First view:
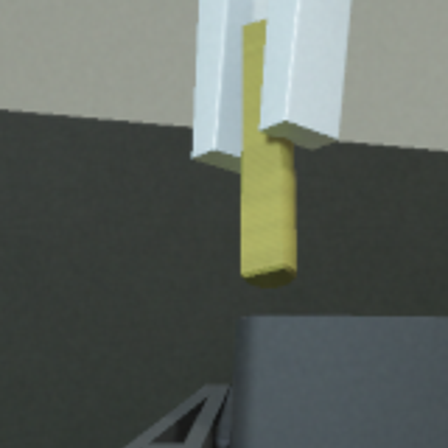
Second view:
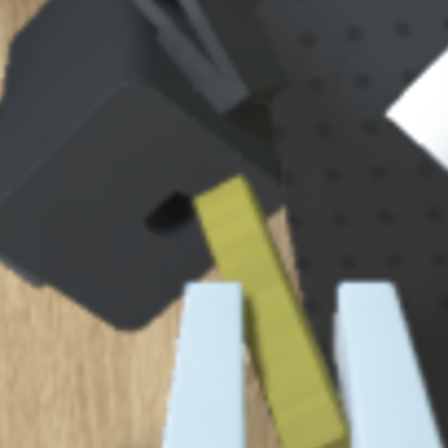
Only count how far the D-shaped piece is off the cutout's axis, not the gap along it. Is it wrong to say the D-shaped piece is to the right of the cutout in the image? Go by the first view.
Yes

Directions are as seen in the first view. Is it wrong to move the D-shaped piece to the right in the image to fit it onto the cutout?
No

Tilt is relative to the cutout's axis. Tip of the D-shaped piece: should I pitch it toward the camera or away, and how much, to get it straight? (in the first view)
Away, 11°

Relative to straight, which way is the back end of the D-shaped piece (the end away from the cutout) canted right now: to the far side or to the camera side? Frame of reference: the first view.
Far side

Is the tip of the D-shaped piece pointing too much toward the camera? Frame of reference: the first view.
Yes

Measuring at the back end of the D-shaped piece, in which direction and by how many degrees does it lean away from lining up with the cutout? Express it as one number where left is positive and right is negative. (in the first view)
+3°

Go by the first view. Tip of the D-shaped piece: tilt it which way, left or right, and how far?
3° to the left

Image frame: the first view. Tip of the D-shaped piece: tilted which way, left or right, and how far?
3° to the right
